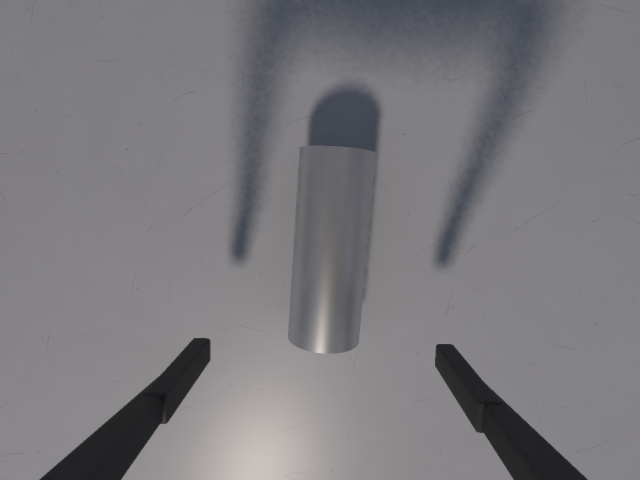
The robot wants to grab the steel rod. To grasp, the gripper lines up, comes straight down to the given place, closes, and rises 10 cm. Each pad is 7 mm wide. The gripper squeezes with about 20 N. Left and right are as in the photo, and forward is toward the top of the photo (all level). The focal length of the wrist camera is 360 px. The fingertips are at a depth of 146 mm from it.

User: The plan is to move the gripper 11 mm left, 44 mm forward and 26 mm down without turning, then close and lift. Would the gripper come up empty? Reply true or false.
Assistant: false

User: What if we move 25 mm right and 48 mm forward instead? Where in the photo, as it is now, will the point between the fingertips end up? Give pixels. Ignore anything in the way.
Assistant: (388, 234)

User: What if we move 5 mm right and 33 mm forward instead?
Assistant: (335, 272)
